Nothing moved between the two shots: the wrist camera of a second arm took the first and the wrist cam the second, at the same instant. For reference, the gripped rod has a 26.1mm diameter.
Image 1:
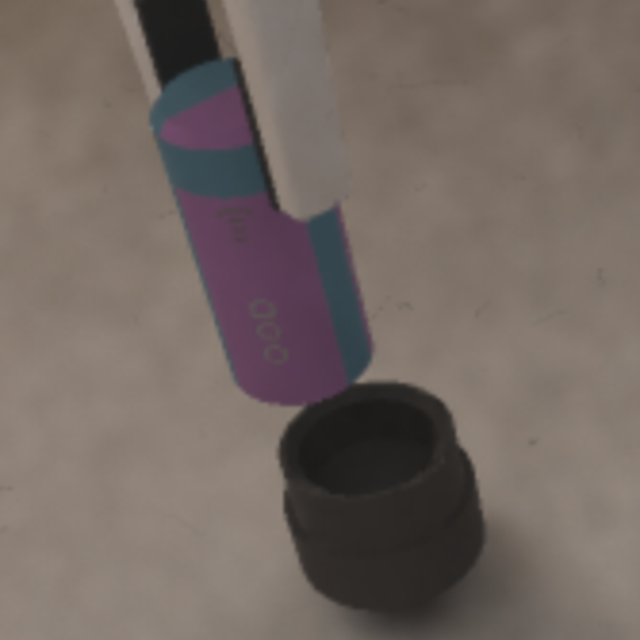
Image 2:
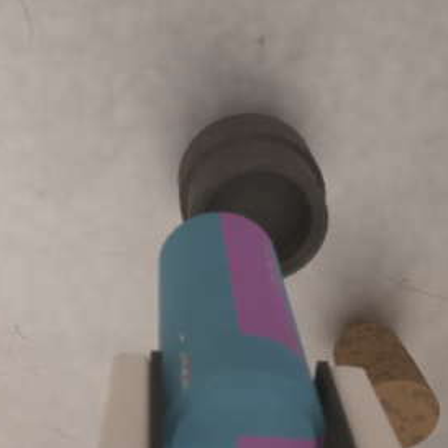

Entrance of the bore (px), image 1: [366, 438]
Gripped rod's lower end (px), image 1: [304, 365]
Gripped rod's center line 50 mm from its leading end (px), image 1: [238, 130]
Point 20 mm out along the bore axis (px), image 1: [345, 356]
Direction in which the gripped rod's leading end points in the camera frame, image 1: [0.06, 0.68, 0.73]
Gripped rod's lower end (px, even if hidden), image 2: [216, 260]
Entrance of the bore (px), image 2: [259, 225]
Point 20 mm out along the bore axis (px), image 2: [270, 268]
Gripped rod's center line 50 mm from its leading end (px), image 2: [238, 415]
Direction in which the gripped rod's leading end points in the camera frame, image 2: [-0.01, -0.40, 0.92]
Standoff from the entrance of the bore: 13.3 mm
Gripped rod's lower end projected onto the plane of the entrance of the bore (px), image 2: [212, 232]
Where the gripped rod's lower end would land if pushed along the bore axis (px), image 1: [319, 419]
